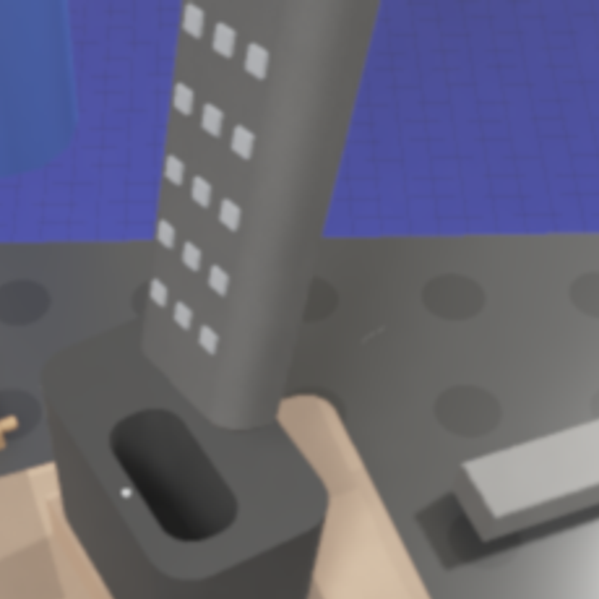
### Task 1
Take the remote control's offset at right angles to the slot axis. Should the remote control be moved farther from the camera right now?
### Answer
Yes
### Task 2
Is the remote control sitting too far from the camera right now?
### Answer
No
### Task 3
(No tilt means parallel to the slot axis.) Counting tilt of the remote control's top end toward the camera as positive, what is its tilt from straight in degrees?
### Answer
-16.7°
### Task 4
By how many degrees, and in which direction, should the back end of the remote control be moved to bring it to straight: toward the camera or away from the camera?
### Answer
16.7°, toward the camera
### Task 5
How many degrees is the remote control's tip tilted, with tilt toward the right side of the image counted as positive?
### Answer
-8.3°
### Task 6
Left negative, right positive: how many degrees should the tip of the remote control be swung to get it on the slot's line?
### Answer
8.3°
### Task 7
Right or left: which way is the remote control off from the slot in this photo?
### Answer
It's off to the right.
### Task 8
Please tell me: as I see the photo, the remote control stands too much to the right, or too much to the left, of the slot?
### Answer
Too much to the right
